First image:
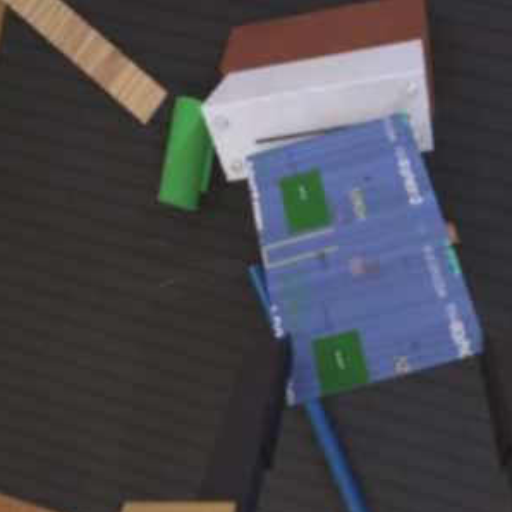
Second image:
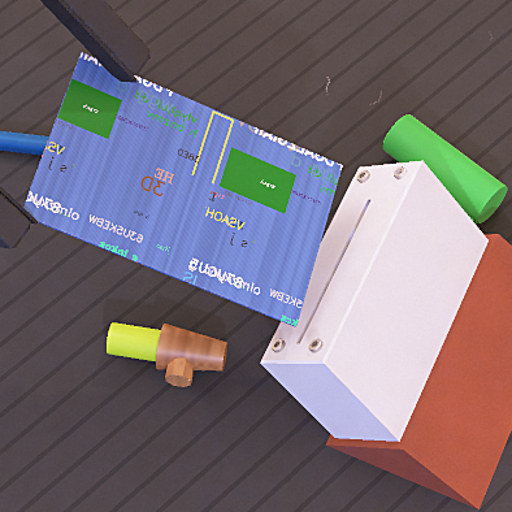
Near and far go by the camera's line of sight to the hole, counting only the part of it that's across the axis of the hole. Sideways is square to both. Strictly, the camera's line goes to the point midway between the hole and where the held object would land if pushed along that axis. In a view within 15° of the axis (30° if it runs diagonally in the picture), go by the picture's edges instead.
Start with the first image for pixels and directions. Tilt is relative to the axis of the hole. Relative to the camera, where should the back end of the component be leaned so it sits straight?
Toward the camera
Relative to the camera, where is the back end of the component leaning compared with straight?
Away from the camera
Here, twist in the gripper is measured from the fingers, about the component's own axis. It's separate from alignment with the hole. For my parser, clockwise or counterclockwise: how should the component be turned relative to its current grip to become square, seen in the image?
clockwise
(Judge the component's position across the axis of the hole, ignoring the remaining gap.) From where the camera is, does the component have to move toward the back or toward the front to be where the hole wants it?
back
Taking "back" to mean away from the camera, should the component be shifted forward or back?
back
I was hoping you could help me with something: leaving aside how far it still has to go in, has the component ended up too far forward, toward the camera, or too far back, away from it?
forward
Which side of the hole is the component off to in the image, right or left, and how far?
Left, 1.5 mm
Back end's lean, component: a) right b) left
a
